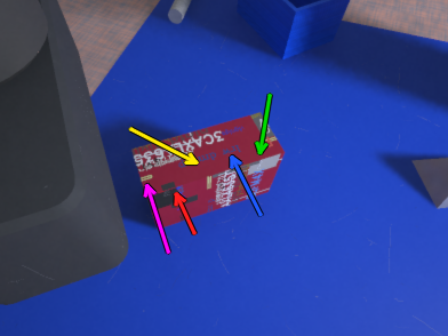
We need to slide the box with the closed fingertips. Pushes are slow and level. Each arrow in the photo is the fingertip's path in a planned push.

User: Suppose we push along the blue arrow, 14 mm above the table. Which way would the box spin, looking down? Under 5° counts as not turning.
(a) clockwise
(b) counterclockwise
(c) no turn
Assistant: b
